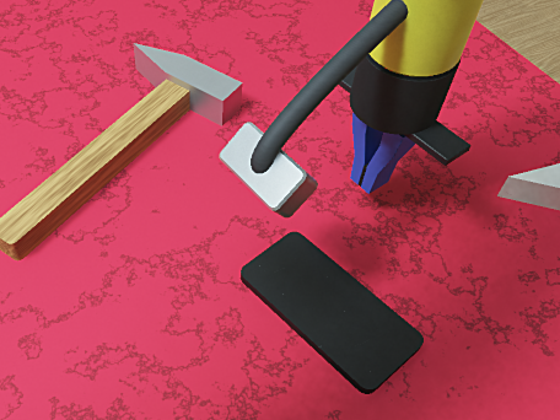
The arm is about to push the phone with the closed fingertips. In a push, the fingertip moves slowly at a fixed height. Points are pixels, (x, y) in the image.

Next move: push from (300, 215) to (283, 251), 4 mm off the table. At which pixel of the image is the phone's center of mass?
(328, 306)

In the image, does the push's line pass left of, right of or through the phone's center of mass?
Left of it

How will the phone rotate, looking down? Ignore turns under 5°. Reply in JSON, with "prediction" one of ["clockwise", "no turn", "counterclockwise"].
{"prediction": "counterclockwise"}
